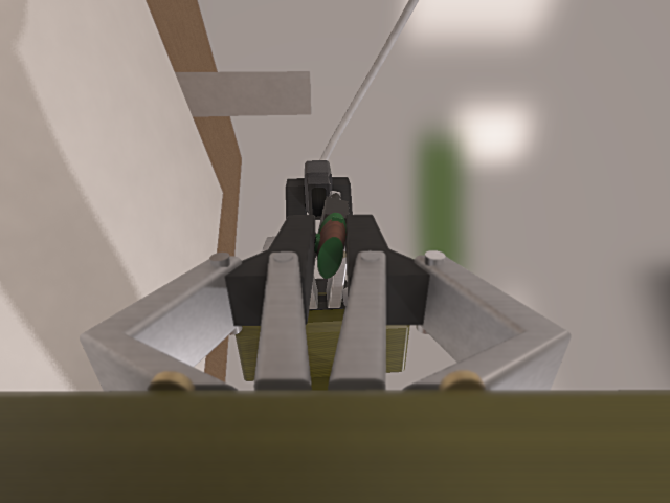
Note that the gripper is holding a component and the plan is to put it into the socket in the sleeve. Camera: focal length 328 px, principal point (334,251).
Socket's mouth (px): (319,202)
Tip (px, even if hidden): (332,204)
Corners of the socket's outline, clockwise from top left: (311,187), (326,187), (326,216), (312,216)
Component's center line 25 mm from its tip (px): (331,224)
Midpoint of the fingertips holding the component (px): (330,234)
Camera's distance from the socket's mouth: 15.2 cm
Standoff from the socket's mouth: 4 mm
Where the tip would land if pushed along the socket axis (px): (332,201)
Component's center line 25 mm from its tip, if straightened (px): (336,228)
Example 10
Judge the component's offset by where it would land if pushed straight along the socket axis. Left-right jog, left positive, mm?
6 mm
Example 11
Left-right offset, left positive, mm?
-6 mm
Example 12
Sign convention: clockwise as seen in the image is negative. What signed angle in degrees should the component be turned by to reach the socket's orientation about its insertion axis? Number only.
14.2
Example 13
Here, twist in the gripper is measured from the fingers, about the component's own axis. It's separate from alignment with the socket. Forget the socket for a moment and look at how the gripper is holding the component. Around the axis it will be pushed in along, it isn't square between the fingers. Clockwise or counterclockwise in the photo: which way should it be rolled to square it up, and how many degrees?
counterclockwise, 14.2 degrees
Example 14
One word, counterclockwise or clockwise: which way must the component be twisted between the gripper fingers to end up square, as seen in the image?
counterclockwise
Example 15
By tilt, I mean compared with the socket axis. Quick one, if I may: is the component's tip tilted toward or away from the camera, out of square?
Away
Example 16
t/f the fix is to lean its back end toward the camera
false
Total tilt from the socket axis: 5.3 degrees
